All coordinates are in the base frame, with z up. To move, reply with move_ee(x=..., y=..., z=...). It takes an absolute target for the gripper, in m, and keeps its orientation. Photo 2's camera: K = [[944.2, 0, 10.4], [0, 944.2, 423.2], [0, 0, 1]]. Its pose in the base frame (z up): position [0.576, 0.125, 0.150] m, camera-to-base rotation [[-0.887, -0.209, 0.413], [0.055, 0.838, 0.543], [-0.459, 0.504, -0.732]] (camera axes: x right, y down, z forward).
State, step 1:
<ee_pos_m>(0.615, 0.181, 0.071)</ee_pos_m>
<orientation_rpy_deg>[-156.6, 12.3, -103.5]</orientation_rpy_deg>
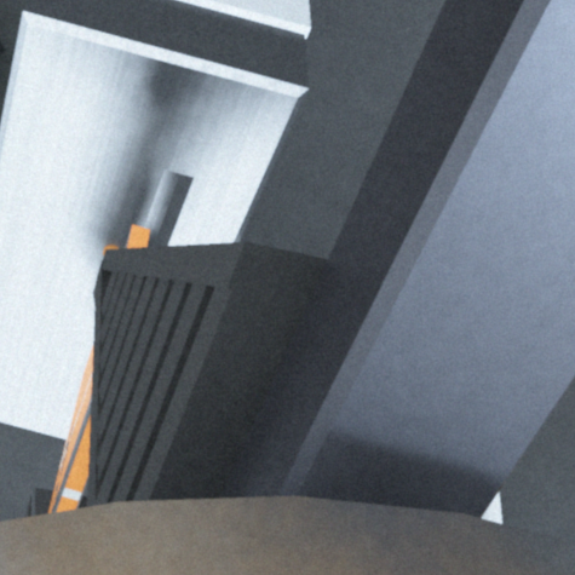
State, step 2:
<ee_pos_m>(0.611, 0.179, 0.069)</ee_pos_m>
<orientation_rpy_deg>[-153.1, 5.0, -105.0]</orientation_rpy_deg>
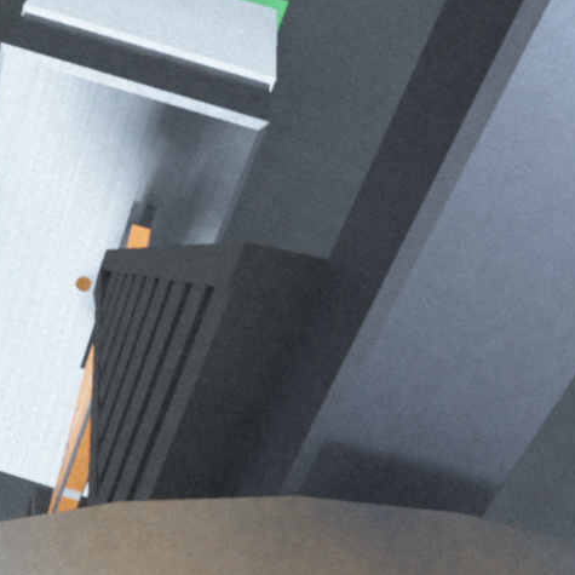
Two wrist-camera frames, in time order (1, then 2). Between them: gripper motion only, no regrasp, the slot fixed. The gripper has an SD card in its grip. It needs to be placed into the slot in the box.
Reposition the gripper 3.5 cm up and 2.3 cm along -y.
move_ee(x=0.611, y=0.156, z=0.104)
